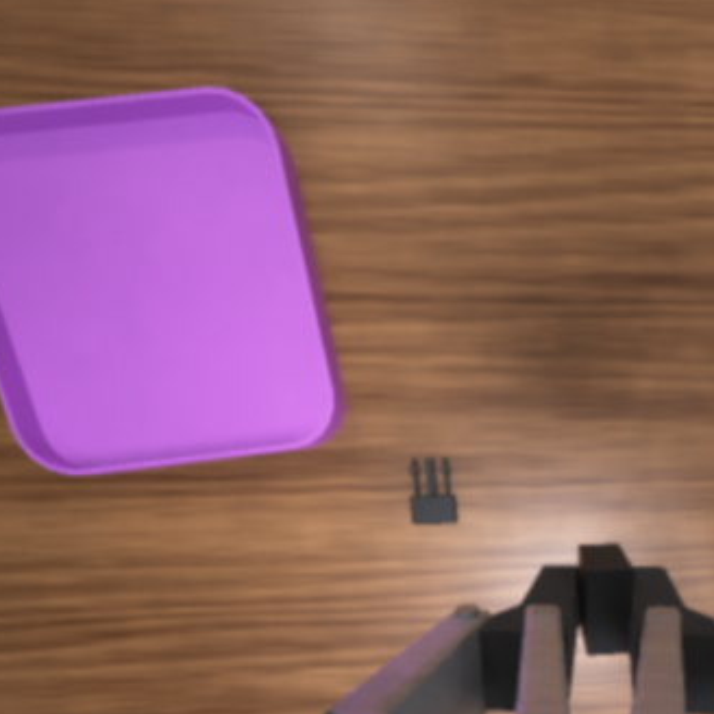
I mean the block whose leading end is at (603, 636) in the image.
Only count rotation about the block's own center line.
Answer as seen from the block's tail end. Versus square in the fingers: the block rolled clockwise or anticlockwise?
anticlockwise
